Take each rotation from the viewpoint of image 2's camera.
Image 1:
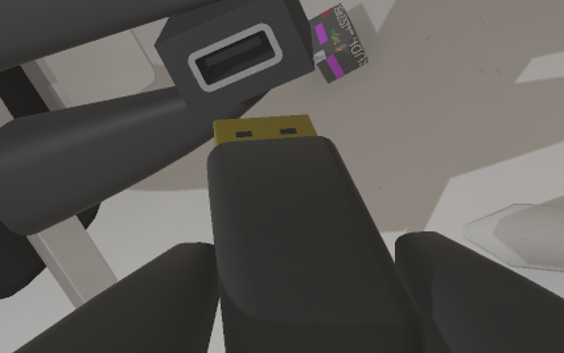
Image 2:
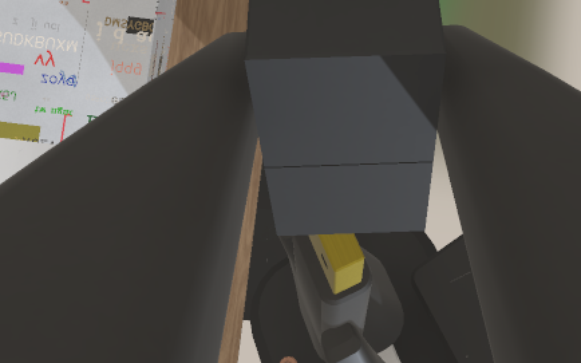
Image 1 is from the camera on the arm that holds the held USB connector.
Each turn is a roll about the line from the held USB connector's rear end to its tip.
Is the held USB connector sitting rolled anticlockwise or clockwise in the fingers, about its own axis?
Anticlockwise
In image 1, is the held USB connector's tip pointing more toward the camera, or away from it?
Away
